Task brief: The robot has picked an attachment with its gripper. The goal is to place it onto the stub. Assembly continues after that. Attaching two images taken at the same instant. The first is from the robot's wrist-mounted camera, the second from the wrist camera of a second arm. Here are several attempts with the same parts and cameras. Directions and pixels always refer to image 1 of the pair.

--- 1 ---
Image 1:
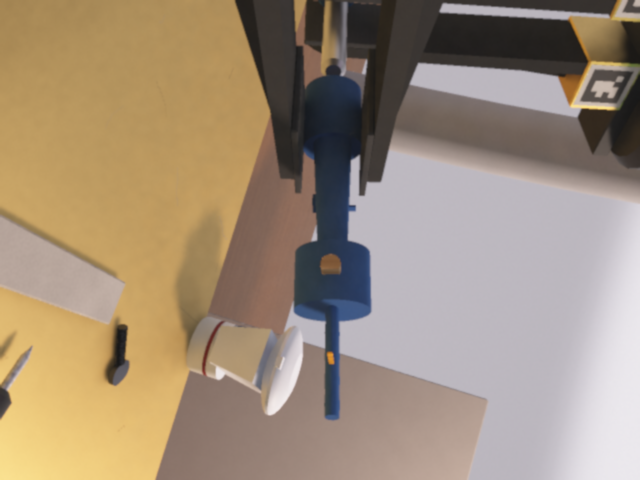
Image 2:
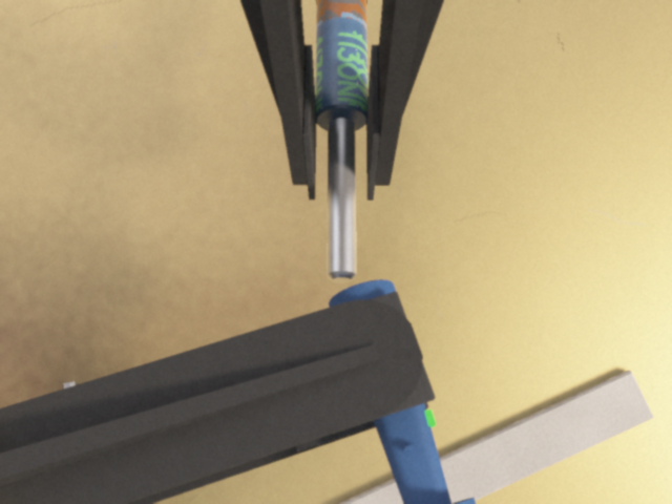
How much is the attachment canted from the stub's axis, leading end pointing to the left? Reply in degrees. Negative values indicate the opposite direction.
2

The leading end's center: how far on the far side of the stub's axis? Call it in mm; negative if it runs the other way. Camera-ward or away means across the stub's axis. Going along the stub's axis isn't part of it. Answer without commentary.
4.2
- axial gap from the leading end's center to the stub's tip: 3.1 mm

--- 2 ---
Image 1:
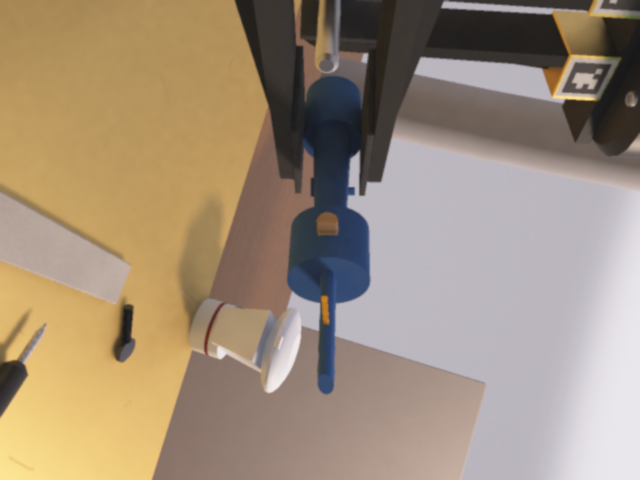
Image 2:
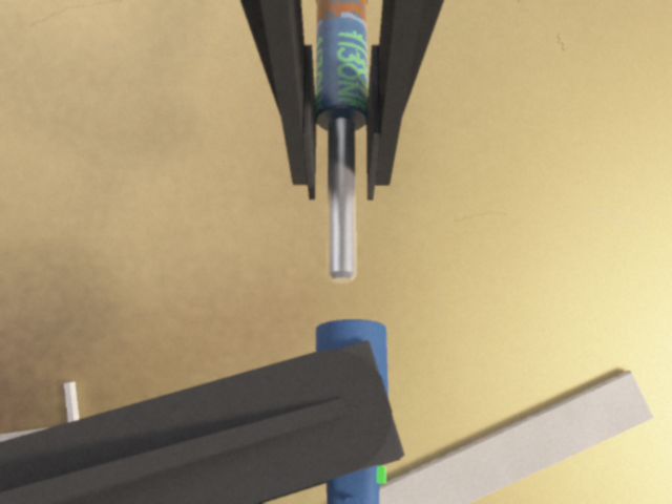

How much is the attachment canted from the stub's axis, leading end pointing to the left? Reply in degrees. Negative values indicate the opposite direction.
0

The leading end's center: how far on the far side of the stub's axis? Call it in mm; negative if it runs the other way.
2.1

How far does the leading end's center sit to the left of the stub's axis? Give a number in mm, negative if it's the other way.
-2.3
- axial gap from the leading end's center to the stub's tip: 11.1 mm

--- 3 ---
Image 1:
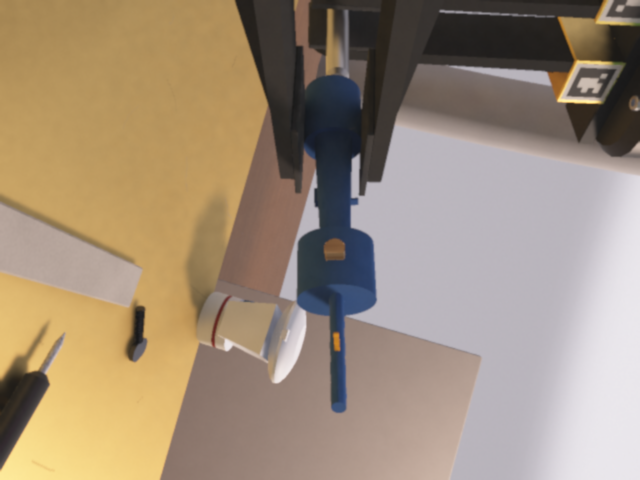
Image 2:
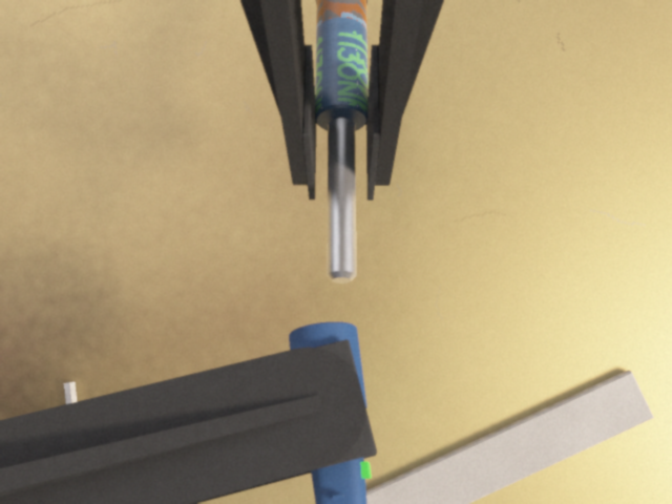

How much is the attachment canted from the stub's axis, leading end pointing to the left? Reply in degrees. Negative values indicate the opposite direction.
2

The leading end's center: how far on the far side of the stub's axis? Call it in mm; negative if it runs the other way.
-4.2

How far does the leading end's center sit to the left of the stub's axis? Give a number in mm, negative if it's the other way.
1.3
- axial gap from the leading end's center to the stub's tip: 11.0 mm

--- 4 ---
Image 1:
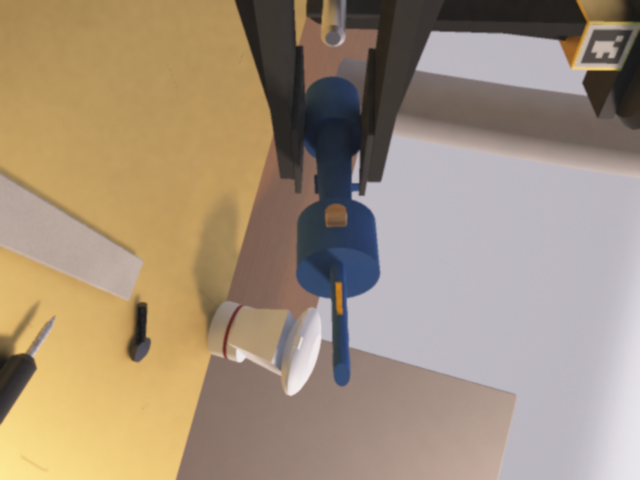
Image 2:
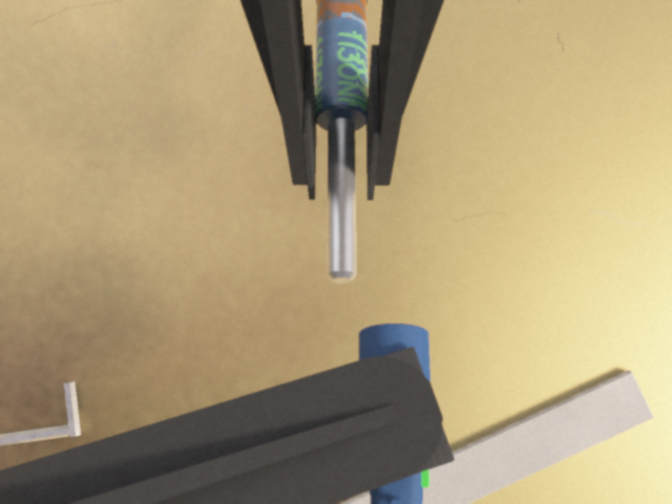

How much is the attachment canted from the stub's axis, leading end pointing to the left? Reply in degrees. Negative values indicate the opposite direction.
3

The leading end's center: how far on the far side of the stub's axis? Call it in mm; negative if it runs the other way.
11.1
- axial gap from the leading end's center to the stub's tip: 11.7 mm

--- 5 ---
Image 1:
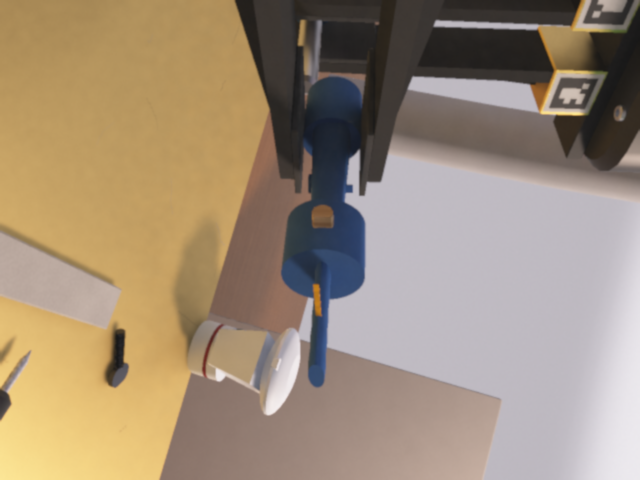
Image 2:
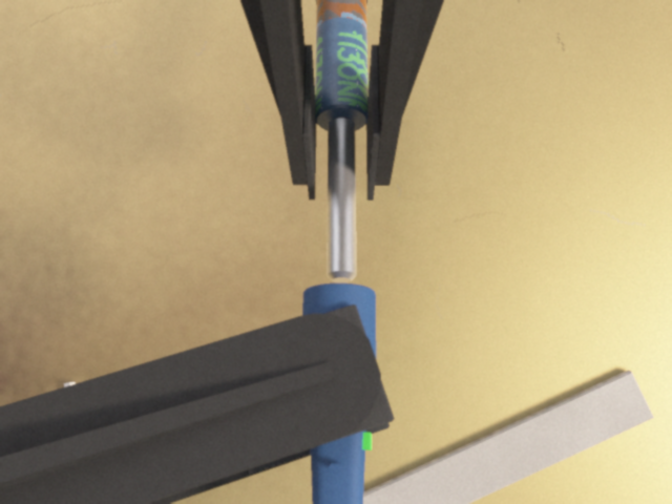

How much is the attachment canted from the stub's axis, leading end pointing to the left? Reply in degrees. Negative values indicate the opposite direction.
-1

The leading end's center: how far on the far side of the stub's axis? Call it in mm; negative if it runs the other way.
-0.6

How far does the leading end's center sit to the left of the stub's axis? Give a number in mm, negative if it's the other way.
-8.1
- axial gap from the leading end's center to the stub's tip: 5.1 mm
